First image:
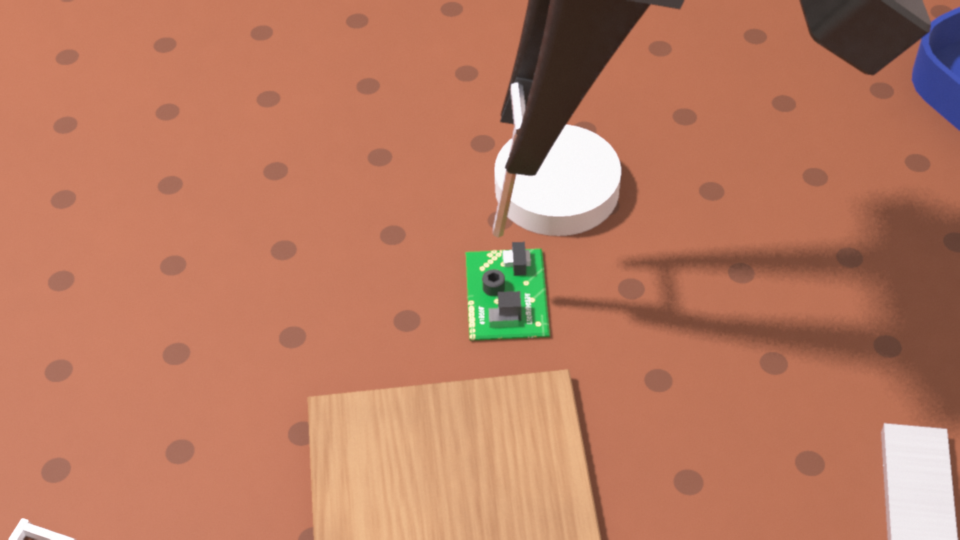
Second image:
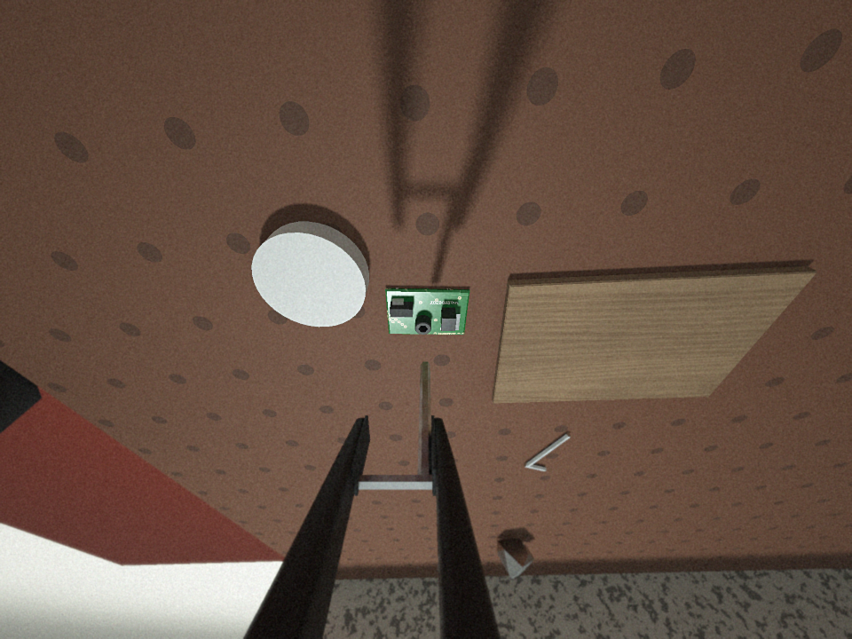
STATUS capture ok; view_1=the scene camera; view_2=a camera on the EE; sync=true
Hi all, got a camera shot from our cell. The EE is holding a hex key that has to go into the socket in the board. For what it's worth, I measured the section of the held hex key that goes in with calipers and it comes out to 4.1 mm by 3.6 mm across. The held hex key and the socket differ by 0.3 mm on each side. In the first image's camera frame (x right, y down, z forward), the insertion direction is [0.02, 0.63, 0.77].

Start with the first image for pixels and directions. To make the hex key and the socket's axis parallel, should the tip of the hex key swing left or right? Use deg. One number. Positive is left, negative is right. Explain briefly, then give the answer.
Tip at x=497, y=233
20 mm back along its center line: x=506, y=193
If it were straight, that would be at x=497, y=193
The difference has a component of 9.3 px right
At about 3.04 px/mm, that's 9.3 / 3.04 = 3.1 mm
Its back end leans asin(3.1 / 20) = 9° that way, so its tip points left
Answer: -9
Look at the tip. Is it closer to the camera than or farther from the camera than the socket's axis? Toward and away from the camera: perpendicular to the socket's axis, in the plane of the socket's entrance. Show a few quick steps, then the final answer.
The first image: tip at x=497, y=233, socket at x=493, y=277
The second image: tip at x=425, y=364, socket at x=423, y=329
Let g be the gap along the axis, d the offset away from the first image's camera, and s the offset to the right in the first image
s ≈ 1.8 mm
In the first image it looks 14.8 mm out along the axis: 0.63 g + 0.78 d = 14.8
In the second image it looks 1.1 mm across the axis (right is positive): -1.0 d + 0.03 s = 1.1
Solving: g = 24.8 mm, d = -1.0 mm
Answer: Closer
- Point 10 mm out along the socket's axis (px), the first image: x=493, y=259
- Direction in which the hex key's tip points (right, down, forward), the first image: [-0.13, 0.63, 0.76]
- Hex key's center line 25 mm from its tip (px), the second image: x=425, y=410
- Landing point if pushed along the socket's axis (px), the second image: x=425, y=326
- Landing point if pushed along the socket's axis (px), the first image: x=498, y=279
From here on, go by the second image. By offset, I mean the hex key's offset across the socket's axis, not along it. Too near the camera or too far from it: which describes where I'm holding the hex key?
Too near the camera.
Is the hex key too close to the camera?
Yes.
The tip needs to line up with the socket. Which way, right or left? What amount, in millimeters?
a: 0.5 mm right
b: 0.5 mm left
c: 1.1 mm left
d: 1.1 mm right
c
